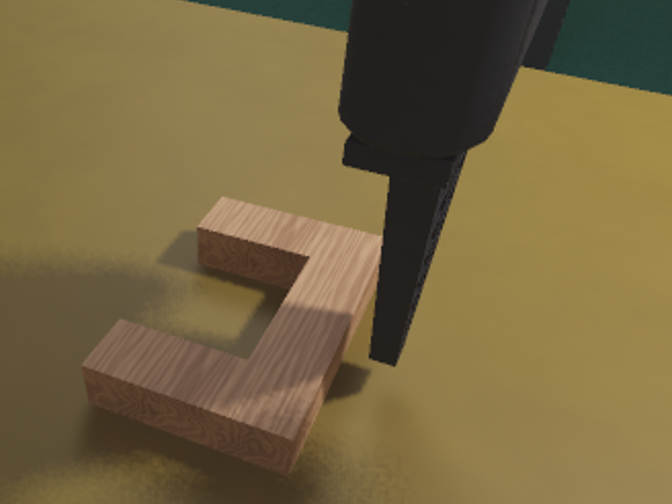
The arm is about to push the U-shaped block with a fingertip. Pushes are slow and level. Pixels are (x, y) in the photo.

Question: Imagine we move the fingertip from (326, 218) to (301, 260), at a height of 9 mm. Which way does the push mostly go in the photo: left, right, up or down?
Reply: down

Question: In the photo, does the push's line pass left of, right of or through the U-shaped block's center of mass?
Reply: Through it

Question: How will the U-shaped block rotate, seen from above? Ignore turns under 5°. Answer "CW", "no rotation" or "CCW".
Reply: no rotation
